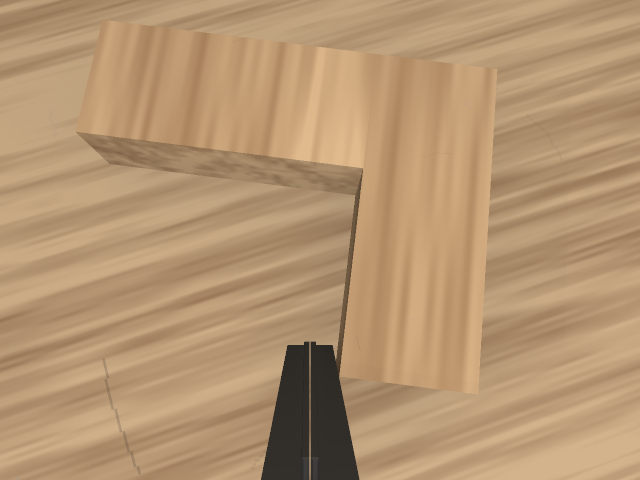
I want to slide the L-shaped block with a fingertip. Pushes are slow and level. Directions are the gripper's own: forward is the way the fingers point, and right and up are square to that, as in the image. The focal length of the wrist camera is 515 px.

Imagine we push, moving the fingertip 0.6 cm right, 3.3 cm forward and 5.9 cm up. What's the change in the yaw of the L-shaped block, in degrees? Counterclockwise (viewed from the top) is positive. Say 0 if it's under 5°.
0

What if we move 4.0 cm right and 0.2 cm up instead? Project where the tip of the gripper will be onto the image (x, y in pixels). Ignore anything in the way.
(481, 353)

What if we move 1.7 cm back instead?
(310, 406)

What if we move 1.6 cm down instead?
(310, 422)

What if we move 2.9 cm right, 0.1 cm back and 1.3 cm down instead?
(430, 410)
